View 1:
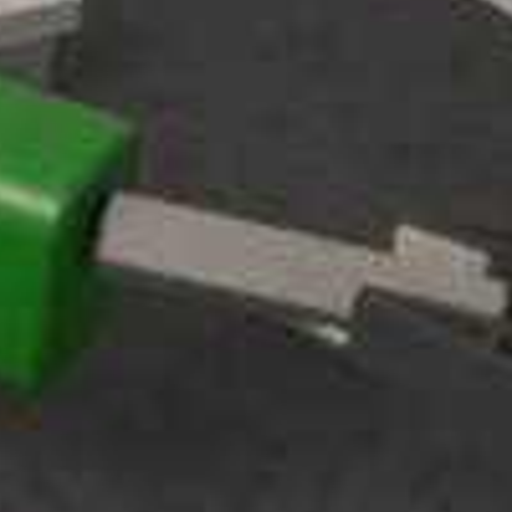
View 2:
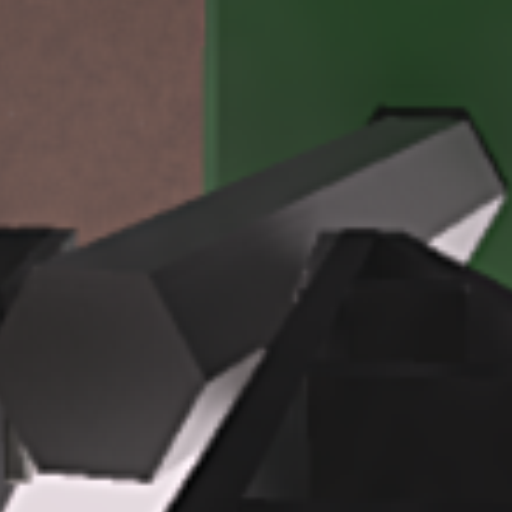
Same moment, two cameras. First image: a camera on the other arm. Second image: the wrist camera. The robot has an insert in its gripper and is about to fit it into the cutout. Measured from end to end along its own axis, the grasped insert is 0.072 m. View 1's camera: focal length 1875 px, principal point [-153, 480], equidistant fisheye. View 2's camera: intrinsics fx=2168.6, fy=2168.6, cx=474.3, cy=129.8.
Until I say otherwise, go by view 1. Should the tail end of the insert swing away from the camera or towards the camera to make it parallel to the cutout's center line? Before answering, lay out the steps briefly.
If it were straight, the insert would be seen about 74° from end-on
It's seen about 85° from end-on
Its tail end leans 85 - 74 = 11° away from the camera, so its tip points towards the camera
=> Towards
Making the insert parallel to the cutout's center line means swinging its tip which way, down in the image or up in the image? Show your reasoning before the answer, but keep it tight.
Tip at [106, 233]
30 mm back along its center line: [268, 270]
If it were straight, that would be at [259, 290]
The difference has a component of 22.2 px up in the image
At about 5.61 px/mm, that's 22.2 / 5.61 = 4.0 mm
Its tail end leans asin(4.0 / 30) = 8° that way, so its tip points down in the image
=> Up
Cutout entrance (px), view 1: [94, 227]
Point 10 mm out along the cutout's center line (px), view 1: [144, 245]
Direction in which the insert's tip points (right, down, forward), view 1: [-0.95, -0.23, 0.20]
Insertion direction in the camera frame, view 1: [-0.86, -0.37, 0.35]
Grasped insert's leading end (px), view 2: [426, 189]
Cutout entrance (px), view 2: [420, 183]
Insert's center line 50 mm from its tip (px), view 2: [225, 301]
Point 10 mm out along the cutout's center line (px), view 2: [412, 202]
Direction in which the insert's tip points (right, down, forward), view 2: [0.27, -0.14, 0.95]
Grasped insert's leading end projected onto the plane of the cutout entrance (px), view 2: [428, 184]
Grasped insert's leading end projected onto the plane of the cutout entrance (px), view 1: [92, 228]
